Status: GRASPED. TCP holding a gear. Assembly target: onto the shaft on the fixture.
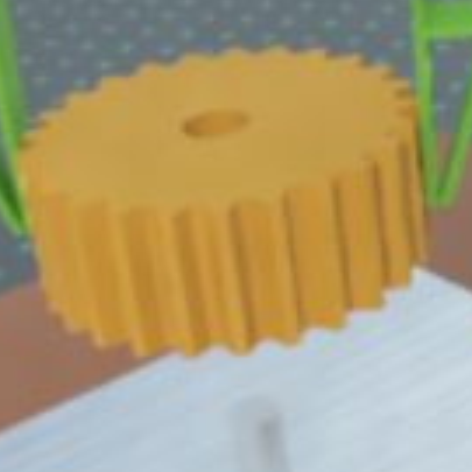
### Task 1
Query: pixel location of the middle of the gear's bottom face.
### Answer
(235, 257)

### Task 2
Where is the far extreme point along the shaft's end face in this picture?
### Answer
(253, 395)

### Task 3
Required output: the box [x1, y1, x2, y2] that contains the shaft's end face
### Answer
[227, 394, 282, 424]

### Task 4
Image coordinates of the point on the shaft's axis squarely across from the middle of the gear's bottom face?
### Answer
(234, 267)

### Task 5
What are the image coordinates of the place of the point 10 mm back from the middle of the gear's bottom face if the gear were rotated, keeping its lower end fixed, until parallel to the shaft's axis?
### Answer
(226, 191)

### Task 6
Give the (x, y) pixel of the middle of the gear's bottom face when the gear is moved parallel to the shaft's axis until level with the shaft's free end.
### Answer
(255, 399)
